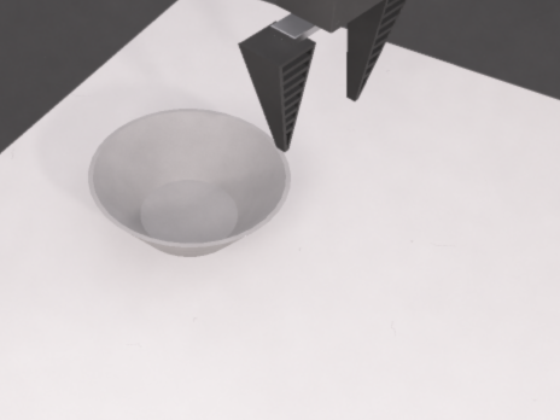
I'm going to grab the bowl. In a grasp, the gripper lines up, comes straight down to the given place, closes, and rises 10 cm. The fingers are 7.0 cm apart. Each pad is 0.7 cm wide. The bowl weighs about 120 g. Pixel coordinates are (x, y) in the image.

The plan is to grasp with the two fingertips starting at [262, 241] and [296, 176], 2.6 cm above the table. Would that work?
No.
